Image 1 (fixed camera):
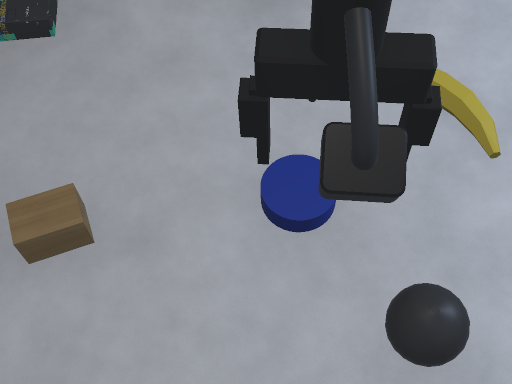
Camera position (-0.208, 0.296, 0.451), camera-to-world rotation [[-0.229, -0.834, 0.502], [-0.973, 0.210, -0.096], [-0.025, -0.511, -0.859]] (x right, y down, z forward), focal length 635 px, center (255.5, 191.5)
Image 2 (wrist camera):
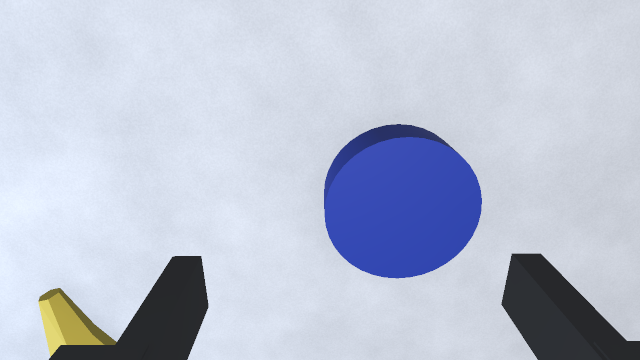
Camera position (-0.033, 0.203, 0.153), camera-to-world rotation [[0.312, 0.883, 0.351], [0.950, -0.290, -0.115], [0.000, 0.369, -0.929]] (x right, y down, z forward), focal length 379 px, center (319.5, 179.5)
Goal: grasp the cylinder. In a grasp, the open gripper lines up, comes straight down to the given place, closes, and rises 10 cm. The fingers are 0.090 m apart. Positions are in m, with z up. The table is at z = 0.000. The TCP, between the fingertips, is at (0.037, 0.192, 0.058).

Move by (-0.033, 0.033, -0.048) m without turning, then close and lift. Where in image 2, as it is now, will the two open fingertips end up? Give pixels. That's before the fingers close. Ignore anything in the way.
(284, 111) and (522, 109)

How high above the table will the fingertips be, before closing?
0.010 m

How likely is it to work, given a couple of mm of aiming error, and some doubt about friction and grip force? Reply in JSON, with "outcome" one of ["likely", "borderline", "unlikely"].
{"outcome": "unlikely"}
